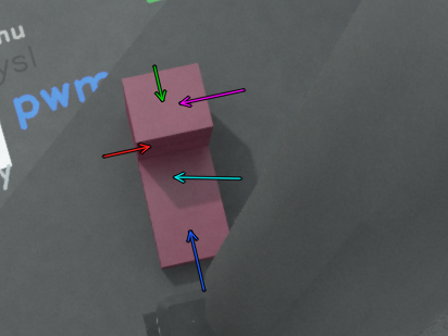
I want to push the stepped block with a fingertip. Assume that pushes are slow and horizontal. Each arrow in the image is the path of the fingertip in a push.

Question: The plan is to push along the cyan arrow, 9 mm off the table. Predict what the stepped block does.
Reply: It slides, and turns clockwise by about 30° (seen from above).
